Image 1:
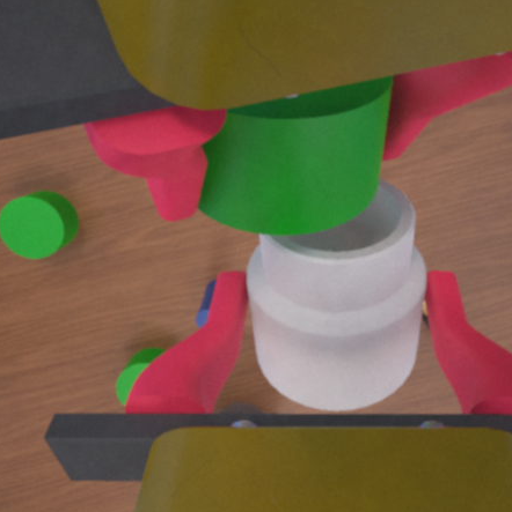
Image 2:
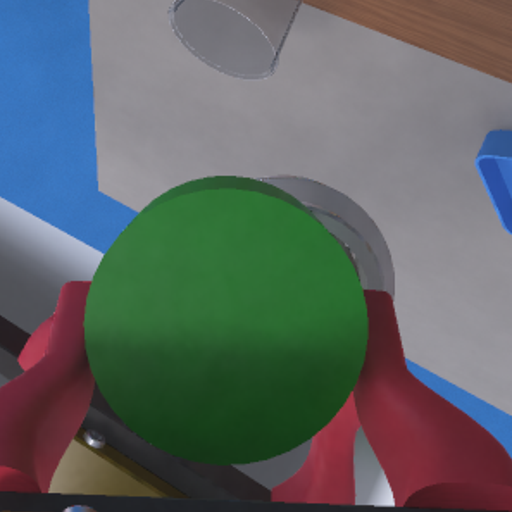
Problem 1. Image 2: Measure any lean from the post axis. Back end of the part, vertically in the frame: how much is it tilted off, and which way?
3°, down
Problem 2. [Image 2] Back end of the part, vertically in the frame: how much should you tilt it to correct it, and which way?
3°, up
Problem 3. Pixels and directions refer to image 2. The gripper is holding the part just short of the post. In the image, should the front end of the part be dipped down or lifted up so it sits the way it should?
down
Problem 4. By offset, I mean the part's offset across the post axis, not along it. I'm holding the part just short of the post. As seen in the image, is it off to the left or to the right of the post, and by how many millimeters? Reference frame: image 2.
To the left, 12.0 mm
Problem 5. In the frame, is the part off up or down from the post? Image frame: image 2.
up
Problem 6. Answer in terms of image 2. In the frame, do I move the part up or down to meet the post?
down
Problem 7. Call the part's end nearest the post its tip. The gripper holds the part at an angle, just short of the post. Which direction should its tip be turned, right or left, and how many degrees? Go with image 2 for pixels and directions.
Right, 2 degrees
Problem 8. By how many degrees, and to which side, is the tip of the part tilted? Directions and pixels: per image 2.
2° to the left
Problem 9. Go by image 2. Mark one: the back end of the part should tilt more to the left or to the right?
left
